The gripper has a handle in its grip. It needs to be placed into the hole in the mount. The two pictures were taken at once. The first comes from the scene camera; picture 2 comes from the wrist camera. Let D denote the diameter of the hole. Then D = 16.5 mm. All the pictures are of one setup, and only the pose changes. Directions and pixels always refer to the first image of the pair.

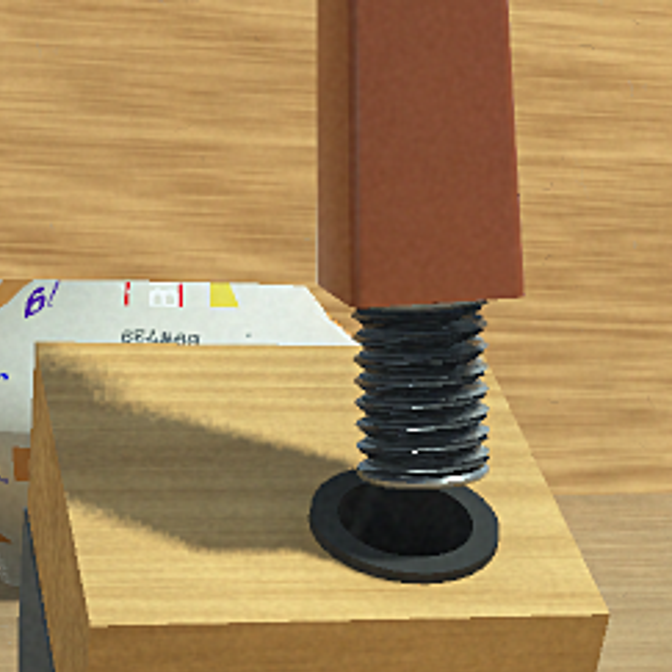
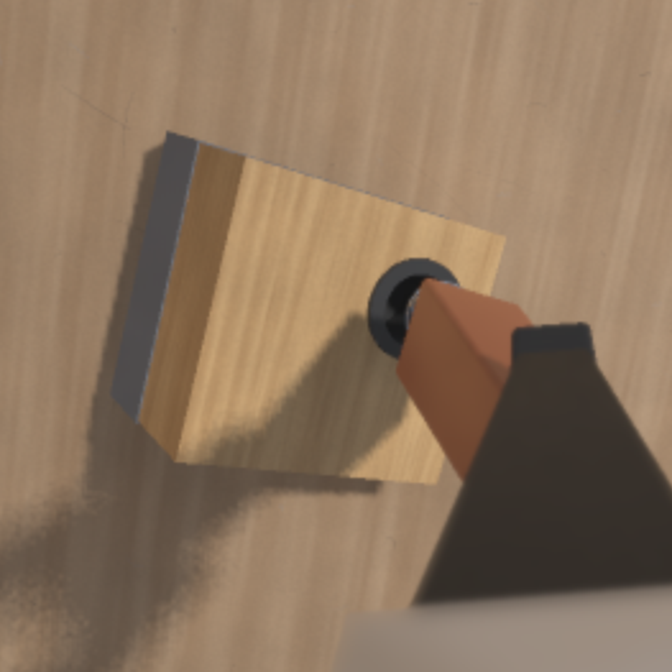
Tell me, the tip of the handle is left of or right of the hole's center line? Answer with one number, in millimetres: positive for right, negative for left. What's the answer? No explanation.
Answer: 1.3
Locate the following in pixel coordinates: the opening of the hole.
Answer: (405, 517)
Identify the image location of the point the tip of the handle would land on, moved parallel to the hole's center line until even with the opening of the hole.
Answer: (415, 524)

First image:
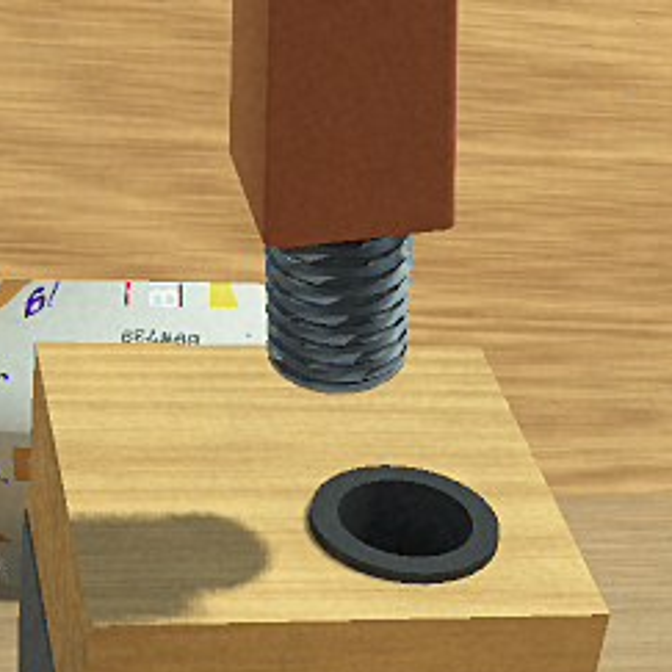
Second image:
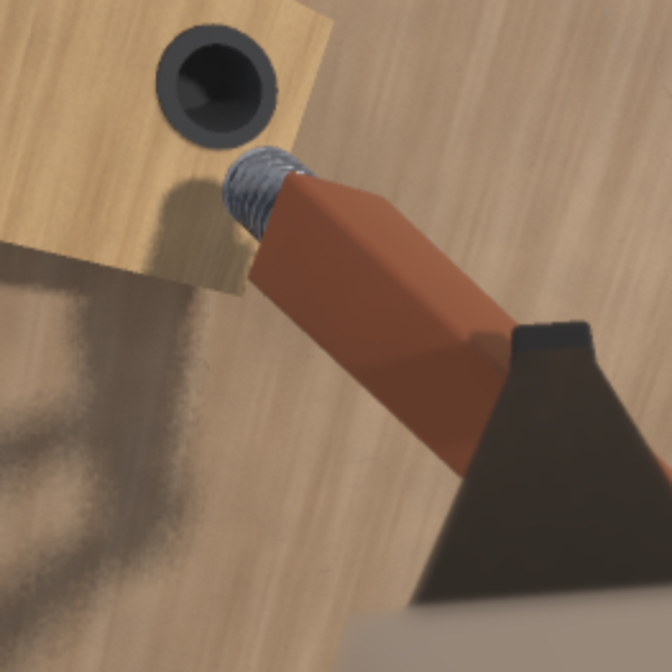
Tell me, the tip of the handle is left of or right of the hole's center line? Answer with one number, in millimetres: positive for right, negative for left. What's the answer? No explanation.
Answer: -10.7
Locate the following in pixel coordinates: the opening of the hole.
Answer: (405, 517)
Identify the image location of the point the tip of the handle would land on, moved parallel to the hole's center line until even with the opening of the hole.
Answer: (312, 531)

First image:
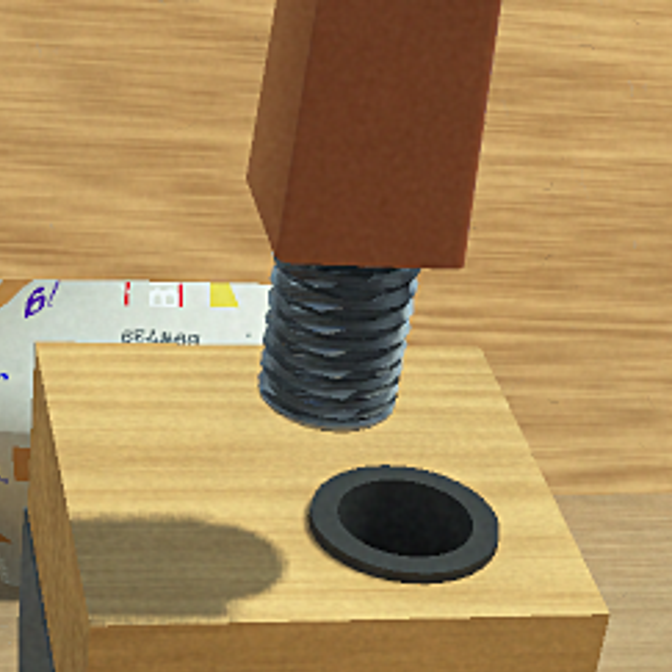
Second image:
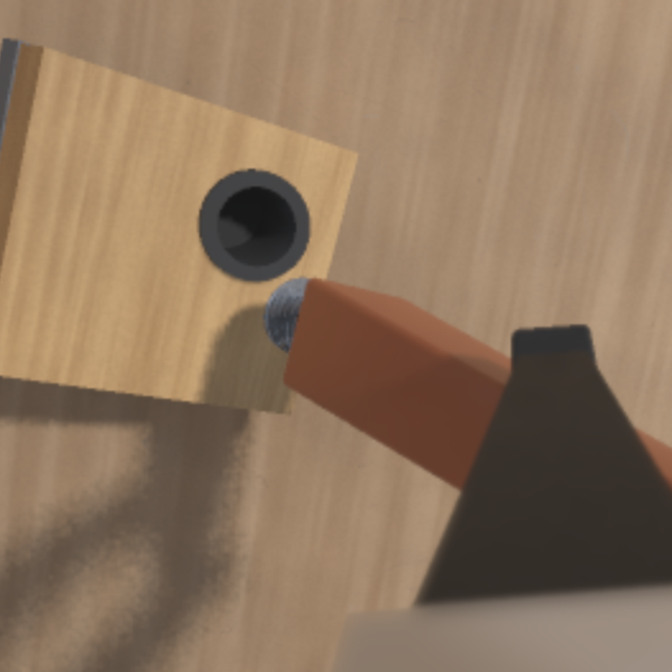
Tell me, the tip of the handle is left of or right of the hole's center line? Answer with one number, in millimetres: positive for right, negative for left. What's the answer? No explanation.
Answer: -11.2
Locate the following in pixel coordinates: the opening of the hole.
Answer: (405, 517)
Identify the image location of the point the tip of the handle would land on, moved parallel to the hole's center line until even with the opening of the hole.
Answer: (306, 543)

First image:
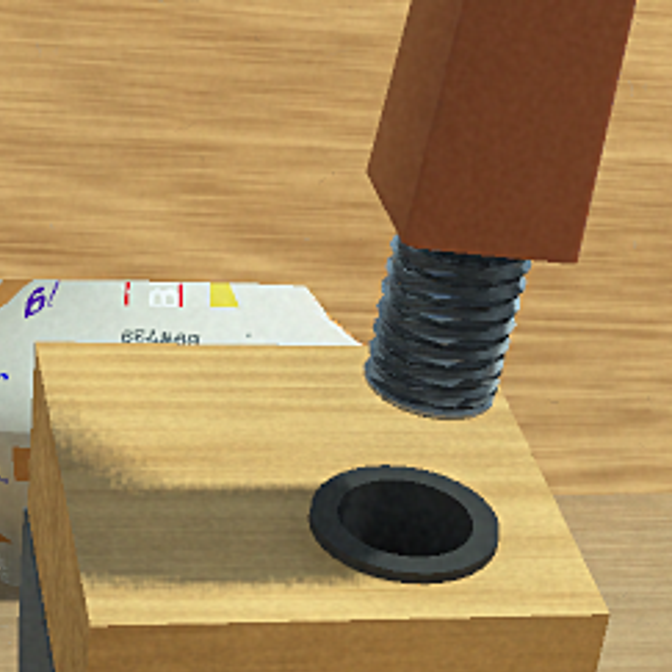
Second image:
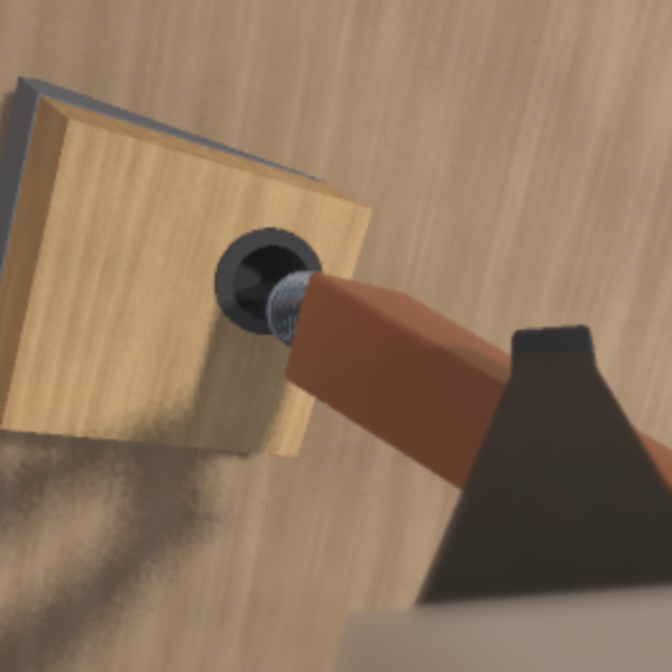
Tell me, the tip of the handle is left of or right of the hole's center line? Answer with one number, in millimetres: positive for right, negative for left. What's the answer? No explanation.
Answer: 0.1
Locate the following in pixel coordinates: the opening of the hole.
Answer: (405, 517)
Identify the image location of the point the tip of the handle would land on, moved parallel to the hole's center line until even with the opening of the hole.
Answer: (406, 516)

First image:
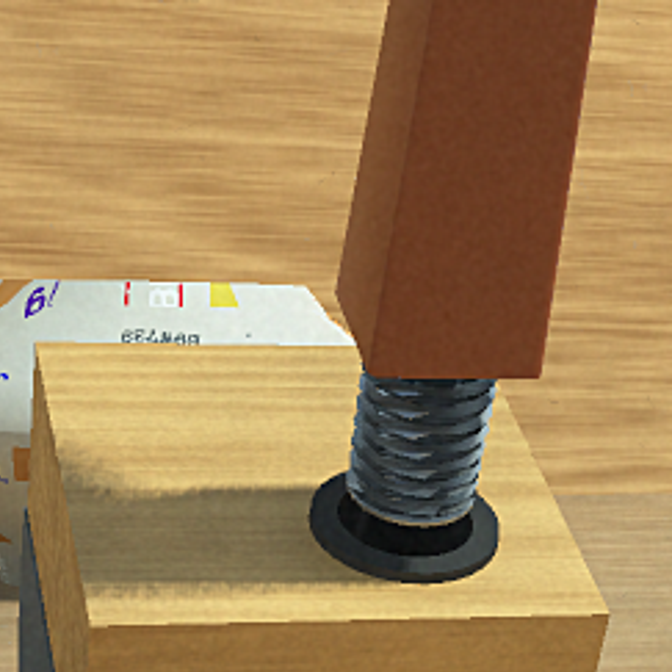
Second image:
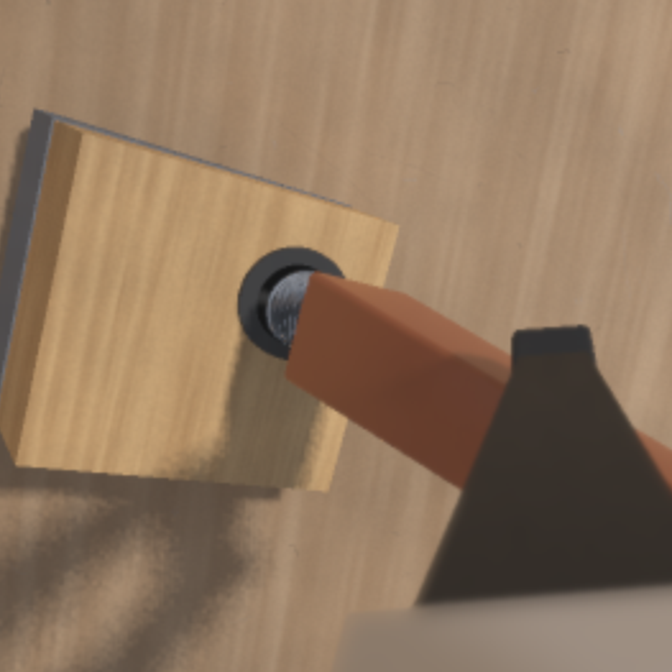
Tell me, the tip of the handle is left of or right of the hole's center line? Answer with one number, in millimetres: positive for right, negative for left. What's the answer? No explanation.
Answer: 0.0
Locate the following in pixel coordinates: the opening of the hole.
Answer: (405, 517)
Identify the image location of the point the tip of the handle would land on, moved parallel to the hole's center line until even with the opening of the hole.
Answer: (405, 517)

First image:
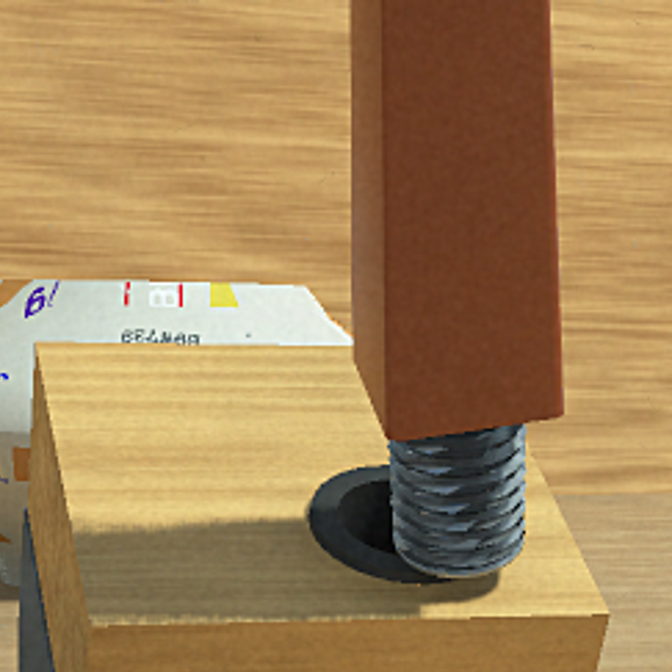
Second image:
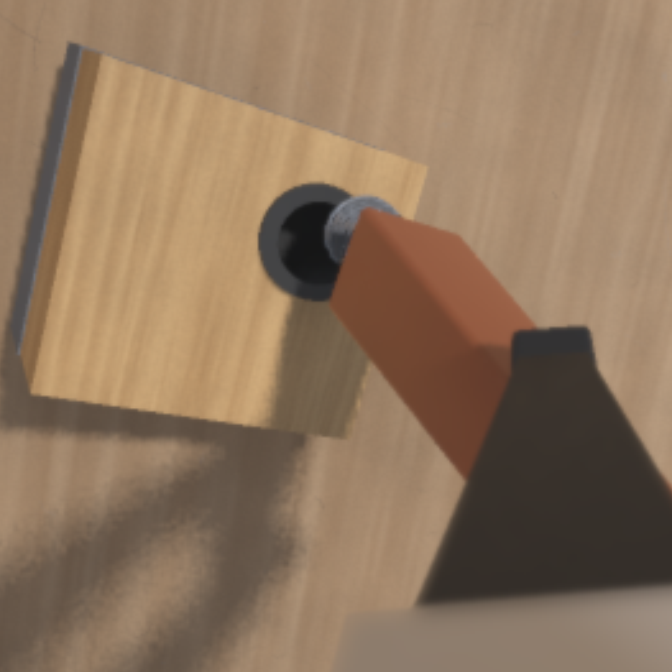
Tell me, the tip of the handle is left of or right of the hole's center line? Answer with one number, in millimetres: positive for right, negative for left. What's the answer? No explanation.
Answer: 6.8
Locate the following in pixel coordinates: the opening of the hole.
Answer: (405, 517)
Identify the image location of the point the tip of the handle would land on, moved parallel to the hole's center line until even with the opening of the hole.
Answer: (457, 552)
